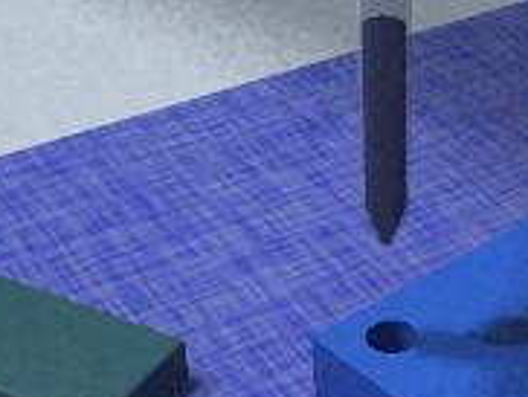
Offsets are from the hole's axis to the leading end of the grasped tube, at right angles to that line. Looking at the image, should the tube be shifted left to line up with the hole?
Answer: No
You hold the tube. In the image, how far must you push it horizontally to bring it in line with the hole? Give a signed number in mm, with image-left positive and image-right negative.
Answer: -0.9 mm
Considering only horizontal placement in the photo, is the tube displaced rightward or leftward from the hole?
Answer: It's displaced leftward.
